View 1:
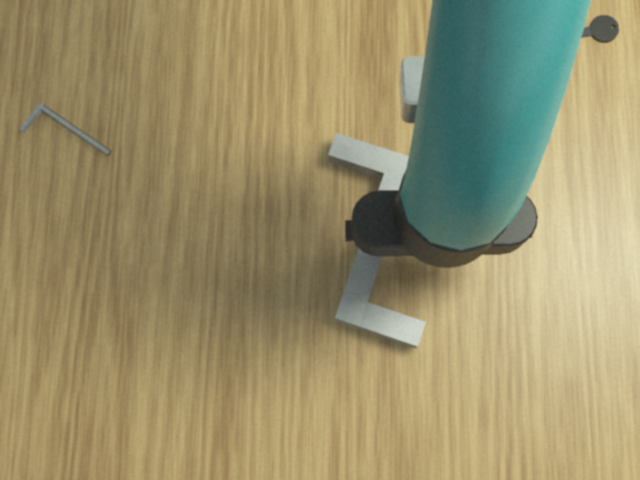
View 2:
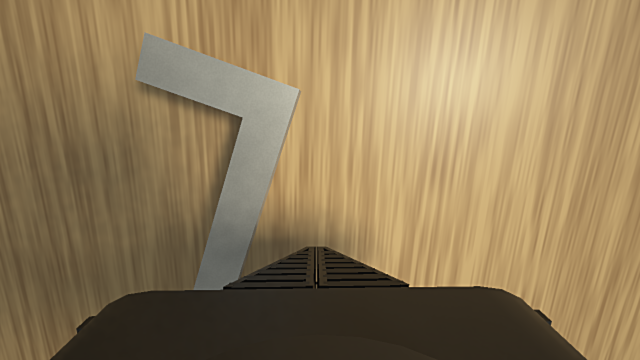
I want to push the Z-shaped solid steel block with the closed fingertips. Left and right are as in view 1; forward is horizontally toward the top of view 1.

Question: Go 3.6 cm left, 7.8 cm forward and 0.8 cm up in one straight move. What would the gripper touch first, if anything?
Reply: Nothing
